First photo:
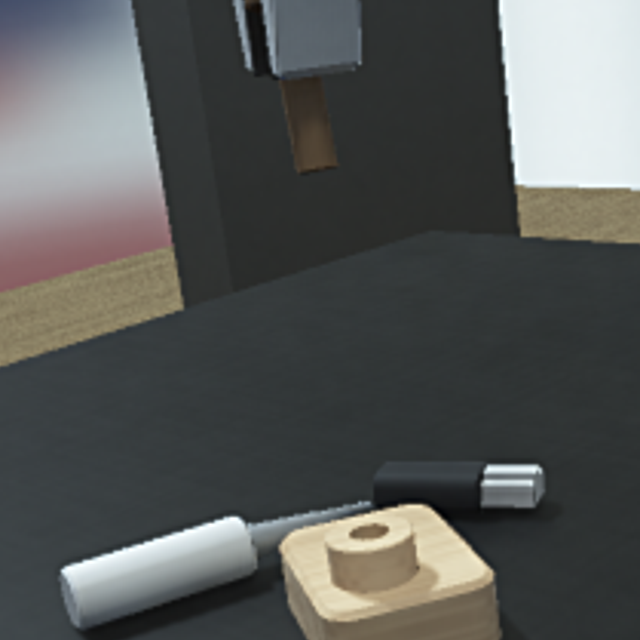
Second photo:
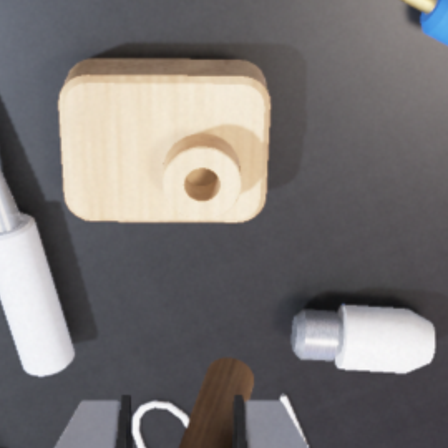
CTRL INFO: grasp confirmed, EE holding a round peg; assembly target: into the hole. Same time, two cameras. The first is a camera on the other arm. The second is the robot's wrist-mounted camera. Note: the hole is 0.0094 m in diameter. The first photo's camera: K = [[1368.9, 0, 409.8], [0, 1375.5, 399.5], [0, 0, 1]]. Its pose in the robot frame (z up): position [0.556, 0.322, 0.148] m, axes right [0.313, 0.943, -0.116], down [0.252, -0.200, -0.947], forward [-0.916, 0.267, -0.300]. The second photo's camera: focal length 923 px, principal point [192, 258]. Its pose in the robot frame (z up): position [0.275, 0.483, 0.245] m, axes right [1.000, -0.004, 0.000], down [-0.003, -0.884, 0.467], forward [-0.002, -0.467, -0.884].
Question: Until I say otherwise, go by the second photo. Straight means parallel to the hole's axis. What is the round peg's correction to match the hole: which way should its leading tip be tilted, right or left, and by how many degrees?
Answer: Left, 13 degrees
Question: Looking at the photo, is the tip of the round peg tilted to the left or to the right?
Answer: To the right.
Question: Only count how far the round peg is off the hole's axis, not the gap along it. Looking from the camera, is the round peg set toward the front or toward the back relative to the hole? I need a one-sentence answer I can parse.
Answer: It is set toward the back.
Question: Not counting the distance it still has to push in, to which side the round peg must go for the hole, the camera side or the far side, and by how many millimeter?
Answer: To the camera side, 1.7 mm.
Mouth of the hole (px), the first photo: [369, 532]
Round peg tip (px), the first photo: [317, 169]
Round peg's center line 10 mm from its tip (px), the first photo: [308, 121]
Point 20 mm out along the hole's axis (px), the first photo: [357, 449]
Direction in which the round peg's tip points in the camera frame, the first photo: [0.18, 0.98, 0.09]
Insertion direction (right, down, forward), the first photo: [0.12, 0.95, 0.30]
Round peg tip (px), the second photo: [230, 377]
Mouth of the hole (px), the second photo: [202, 184]
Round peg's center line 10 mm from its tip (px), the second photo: [219, 411]
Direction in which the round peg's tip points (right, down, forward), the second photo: [0.22, -0.46, 0.86]
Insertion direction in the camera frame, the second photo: [0.00, -0.47, 0.88]
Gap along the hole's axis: 82.6 mm
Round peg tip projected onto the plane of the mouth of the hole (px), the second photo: [218, 190]
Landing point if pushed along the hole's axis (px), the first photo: [368, 540]
